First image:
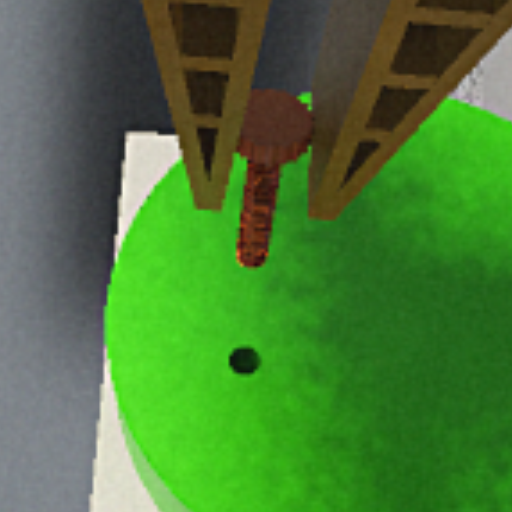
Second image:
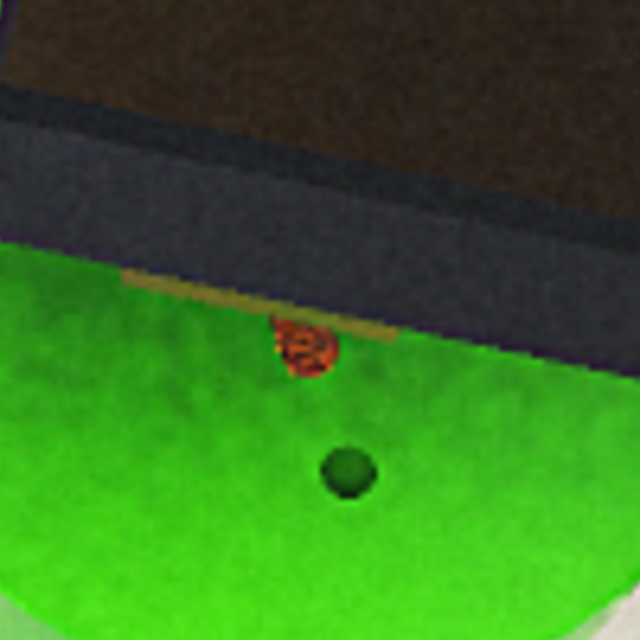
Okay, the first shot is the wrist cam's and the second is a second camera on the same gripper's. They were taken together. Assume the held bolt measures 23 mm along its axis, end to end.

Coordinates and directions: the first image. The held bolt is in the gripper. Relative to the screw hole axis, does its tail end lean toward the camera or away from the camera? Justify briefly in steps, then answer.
If it were straight, the held bolt would be seen about 26° from end-on
It's seen about 42° from end-on
Its tail end leans 42 - 26 = 16° away from the camera, so its tip points toward the camera
Final answer: away

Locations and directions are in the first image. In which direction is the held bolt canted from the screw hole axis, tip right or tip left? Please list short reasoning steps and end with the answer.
Tip at (251, 256)
20 mm back along its center line: (268, 137)
If it were straight, that would be at (255, 177)
The difference has a component of 11.3 px right
At about 9.13 px/mm, that's 11.3 / 9.13 = 1.2 mm
Its tail end leans asin(1.2 / 20) = 3° that way, so its tip points left
Final answer: left

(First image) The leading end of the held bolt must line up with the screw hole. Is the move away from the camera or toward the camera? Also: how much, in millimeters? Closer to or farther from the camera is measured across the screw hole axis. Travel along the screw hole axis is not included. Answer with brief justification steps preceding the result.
The first image: tip at (251, 256), screw hole at (244, 360)
The second image: tip at (311, 353), screw hole at (348, 472)
Let g be the gap along the axis, d the offset away from the first image's camera, and s the offset to the right in the first image
s ≈ 0.2 mm
In the first image it looks 12.7 mm out along the axis: 0.37 g + 0.93 d = 12.7
In the second image it looks 6.7 mm out along the axis: 0.35 g - 0.15 d + 0.93 s = 6.7
Solving: g = 20.9 mm, d = 5.3 mm
Final answer: toward, 5.3 mm
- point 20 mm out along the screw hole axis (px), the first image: (247, 299)
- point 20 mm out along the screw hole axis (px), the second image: (385, 378)
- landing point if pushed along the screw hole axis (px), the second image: (280, 454)
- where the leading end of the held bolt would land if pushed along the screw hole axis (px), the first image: (248, 324)
